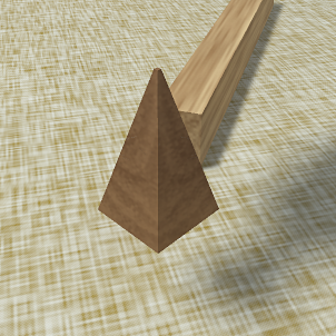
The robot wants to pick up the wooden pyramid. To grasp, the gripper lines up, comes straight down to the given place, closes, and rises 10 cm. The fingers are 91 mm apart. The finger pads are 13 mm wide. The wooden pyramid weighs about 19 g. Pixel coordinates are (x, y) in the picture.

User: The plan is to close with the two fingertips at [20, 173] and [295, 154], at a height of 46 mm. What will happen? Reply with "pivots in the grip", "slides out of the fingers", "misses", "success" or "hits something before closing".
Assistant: misses
